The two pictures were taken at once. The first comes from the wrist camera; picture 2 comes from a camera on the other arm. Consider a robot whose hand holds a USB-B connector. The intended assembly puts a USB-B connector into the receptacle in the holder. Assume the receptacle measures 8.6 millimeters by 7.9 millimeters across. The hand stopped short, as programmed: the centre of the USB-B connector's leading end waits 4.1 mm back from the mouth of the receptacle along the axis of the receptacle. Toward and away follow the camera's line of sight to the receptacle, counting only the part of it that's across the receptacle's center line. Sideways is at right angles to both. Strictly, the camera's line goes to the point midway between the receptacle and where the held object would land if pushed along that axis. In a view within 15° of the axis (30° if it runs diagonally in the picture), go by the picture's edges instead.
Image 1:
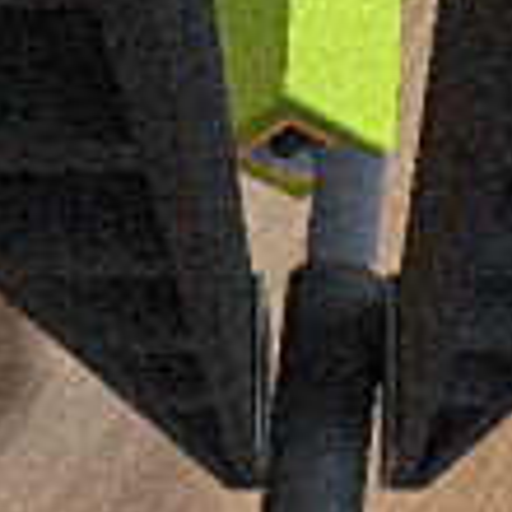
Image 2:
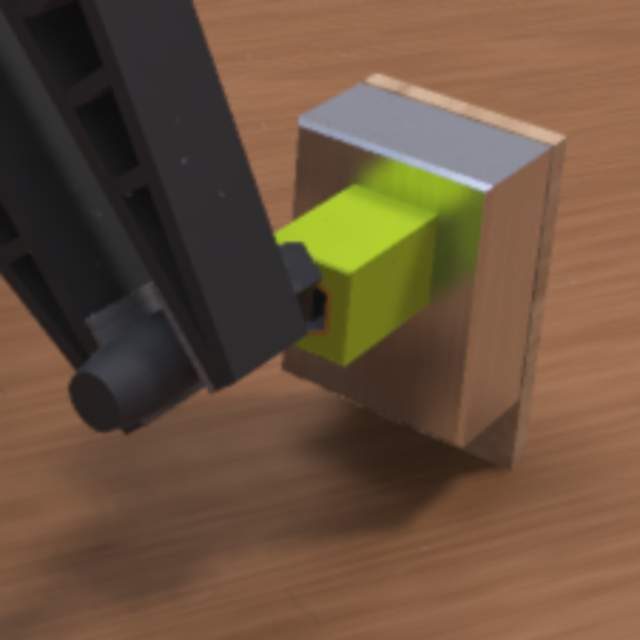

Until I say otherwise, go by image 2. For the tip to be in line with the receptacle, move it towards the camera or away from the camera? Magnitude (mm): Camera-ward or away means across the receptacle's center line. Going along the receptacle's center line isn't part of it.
7 mm away
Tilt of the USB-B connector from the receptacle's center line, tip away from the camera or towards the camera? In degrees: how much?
4° towards
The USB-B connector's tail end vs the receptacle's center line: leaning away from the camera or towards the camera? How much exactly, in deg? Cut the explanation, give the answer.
4° away
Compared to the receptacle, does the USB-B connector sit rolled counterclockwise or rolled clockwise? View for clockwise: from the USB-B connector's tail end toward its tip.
Counterclockwise
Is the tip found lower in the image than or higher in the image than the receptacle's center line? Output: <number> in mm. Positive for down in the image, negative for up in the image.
-5
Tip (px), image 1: (351, 167)
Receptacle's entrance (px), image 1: (294, 153)
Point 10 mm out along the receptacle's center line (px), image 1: (289, 244)
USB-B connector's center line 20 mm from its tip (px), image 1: (329, 356)
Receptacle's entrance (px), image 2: (303, 303)
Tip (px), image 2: (298, 266)
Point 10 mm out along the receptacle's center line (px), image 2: (263, 330)
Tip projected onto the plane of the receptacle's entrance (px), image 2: (314, 256)
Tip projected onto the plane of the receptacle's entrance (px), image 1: (353, 128)
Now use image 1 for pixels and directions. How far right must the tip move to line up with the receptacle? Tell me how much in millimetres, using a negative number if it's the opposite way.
-6
